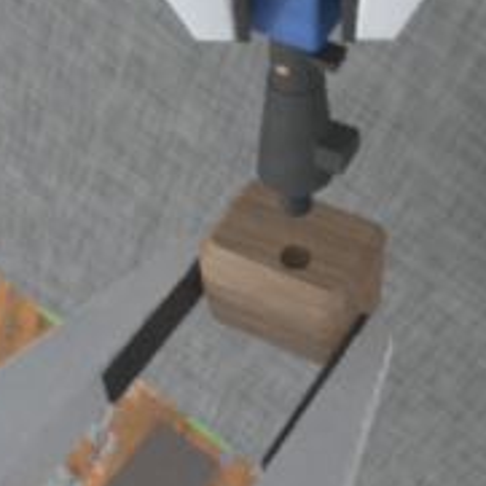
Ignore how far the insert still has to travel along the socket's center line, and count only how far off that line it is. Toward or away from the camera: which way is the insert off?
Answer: Toward the camera
